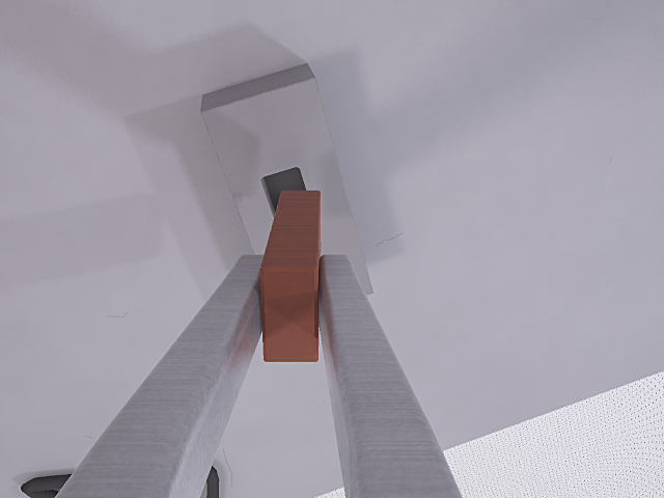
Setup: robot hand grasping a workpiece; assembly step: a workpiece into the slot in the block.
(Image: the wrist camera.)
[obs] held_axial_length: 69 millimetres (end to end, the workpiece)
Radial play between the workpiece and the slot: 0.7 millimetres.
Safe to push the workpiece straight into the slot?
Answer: Not yet. Tilt the workpiece's tail end 7 degrees right and 10 degrees away from the camera, pivoting on its tip. Twist it 15 degrees counterclockwise, as seen from its tail end. Move the workpiece 2.2 mm left. Then guide it straight in.
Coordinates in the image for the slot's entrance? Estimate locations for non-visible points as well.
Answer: [289, 203]
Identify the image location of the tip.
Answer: [301, 225]
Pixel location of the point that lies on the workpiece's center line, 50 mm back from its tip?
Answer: [293, 285]
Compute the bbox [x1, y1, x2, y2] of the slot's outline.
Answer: [259, 166, 317, 239]
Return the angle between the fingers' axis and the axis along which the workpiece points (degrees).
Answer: 0 degrees
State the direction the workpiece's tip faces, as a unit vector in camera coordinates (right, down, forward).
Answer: [0.00, -0.34, 0.94]
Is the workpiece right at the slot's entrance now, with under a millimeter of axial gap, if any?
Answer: No
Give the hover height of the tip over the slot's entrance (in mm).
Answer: 19.4 mm
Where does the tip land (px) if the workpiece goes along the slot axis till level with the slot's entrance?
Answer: [295, 201]
